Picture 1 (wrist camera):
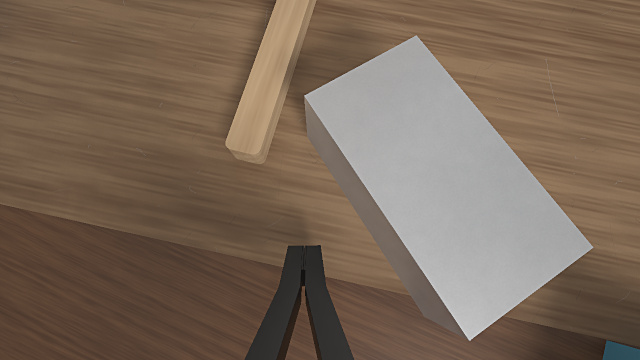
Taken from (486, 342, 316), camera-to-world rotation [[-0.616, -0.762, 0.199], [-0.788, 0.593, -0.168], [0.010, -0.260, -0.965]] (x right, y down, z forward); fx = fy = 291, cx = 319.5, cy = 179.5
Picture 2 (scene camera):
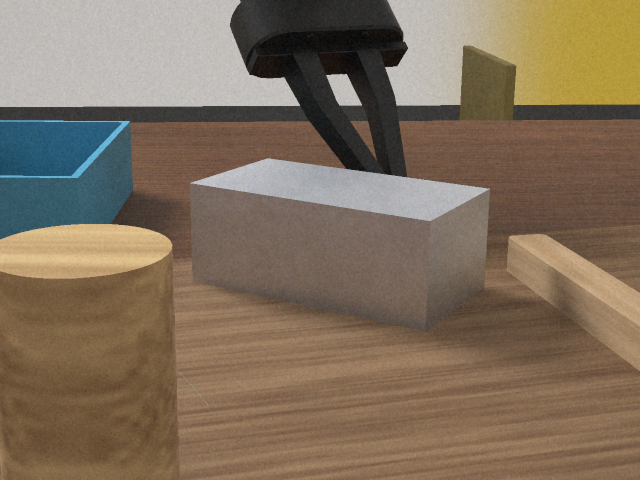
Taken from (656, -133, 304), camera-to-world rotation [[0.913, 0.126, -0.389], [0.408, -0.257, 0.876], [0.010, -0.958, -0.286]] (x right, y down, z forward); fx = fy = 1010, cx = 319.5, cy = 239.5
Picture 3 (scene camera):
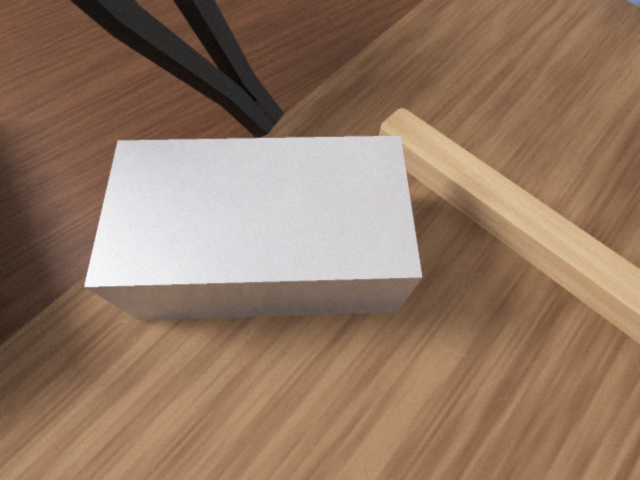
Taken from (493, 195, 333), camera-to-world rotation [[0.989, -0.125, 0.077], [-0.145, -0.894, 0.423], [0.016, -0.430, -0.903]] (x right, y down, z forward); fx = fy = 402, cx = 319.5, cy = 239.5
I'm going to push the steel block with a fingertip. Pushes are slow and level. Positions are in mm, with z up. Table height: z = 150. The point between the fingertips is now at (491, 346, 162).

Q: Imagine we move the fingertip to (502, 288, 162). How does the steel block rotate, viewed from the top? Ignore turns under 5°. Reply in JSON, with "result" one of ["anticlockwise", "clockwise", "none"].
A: {"result": "clockwise"}

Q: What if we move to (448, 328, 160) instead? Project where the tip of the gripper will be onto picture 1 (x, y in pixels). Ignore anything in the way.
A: (385, 300)

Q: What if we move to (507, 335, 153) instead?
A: (304, 219)

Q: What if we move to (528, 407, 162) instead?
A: (163, 272)

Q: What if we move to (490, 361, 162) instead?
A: (283, 274)
